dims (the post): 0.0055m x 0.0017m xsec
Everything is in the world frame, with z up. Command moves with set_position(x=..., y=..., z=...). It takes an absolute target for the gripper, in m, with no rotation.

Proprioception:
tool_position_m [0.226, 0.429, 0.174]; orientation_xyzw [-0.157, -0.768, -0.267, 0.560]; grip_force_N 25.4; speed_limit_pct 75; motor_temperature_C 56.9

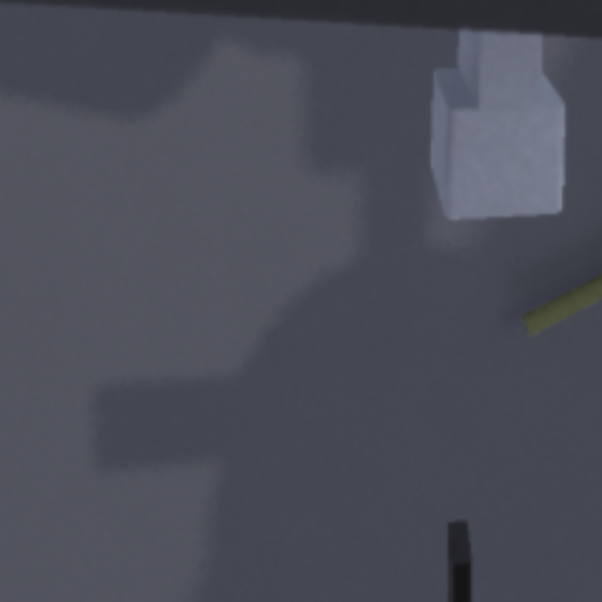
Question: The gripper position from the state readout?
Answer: [0.226, 0.429, 0.174]
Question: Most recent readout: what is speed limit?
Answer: 75%
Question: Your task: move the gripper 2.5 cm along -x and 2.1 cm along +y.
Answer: set_position(x=0.201, y=0.450, z=0.174)
